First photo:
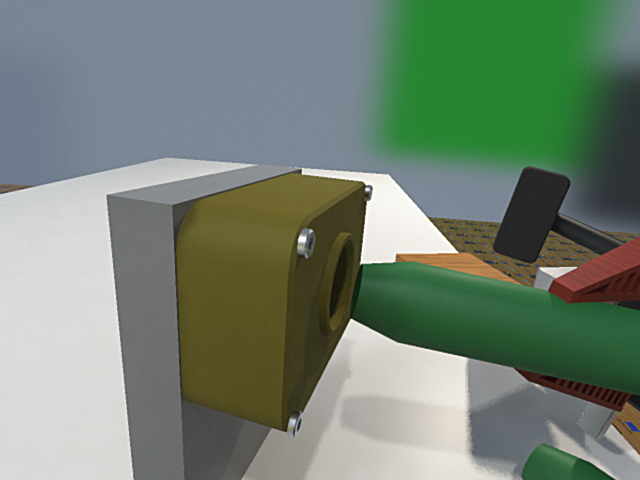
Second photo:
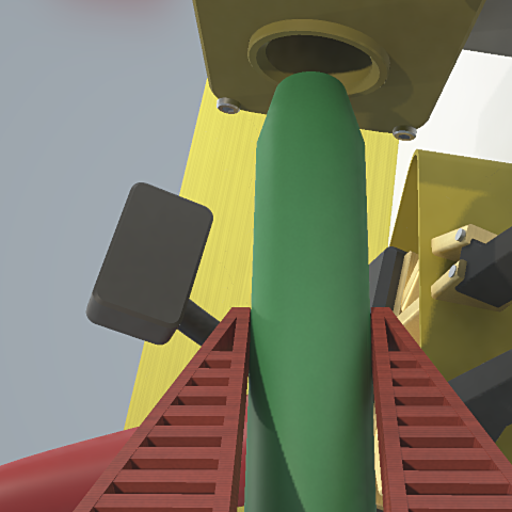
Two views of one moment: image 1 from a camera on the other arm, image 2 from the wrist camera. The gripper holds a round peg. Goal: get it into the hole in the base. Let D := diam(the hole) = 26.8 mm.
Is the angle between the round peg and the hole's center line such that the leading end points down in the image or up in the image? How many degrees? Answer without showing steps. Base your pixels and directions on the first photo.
1° up

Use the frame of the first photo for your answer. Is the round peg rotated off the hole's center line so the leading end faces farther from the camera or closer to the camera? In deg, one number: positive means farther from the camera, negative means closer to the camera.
-16

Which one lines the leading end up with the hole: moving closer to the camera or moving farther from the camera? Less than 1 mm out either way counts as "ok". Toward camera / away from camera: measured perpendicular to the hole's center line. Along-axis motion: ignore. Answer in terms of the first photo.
farther

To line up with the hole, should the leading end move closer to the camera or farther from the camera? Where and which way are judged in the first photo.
farther

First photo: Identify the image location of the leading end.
[356, 290]

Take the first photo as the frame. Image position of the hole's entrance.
[342, 285]

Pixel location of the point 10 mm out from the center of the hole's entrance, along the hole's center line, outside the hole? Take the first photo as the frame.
[371, 290]

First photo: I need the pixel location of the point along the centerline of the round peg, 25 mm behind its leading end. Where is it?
[431, 307]

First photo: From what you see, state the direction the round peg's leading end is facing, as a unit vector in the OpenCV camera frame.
[-0.98, -0.21, 0.01]

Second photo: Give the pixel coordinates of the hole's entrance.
[317, 67]

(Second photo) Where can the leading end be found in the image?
[310, 95]

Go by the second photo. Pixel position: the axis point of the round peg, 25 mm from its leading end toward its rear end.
[310, 180]

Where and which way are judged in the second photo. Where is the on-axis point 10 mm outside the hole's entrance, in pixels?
[311, 105]

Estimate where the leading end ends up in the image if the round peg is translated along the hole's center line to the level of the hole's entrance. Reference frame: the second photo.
[313, 74]

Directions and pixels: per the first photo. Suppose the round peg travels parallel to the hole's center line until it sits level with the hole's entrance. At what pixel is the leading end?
[339, 287]
